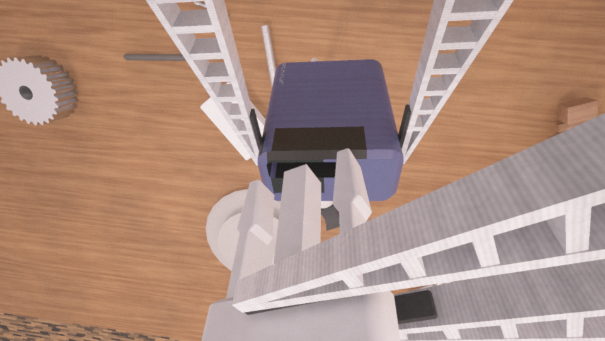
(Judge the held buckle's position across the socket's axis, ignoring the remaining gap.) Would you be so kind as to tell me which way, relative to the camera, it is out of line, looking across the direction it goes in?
Toward the camera
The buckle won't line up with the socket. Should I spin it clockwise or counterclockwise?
Spin it 25° clockwise.
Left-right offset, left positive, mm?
2 mm
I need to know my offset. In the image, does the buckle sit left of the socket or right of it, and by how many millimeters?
Left of it, 2 mm
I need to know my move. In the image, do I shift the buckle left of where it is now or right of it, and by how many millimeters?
Right of it, 2 mm
